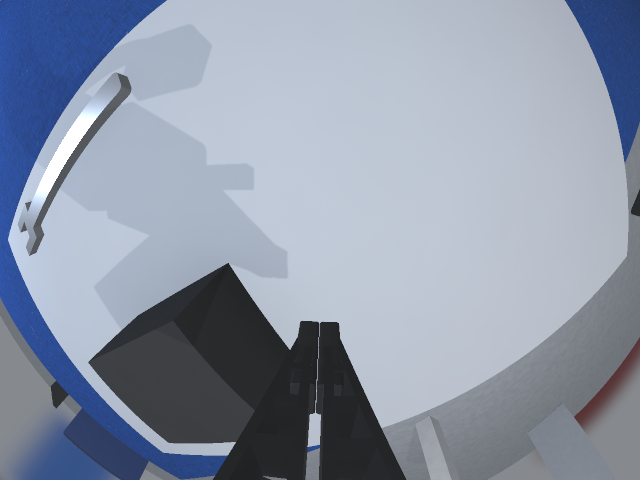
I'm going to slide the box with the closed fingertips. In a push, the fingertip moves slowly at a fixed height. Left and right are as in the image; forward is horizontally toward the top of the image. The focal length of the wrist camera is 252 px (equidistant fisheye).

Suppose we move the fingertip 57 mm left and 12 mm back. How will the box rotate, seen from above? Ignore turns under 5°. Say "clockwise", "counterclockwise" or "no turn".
counterclockwise

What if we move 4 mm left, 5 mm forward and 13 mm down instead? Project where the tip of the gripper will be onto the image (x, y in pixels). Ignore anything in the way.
(310, 310)

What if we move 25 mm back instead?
(319, 376)

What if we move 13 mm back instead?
(319, 359)

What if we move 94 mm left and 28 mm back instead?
(152, 357)

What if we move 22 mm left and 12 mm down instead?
(272, 319)

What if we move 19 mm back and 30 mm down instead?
(320, 330)

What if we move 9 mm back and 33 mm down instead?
(320, 313)

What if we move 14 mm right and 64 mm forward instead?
(360, 176)
